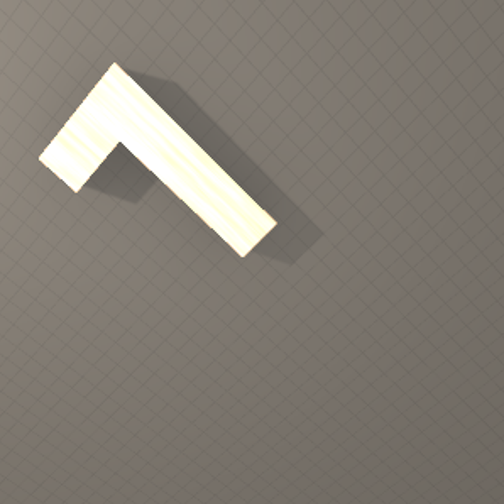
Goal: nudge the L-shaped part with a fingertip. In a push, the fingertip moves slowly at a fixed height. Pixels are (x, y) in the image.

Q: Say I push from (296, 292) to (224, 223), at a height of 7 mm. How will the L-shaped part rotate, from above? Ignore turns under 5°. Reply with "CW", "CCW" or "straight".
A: straight
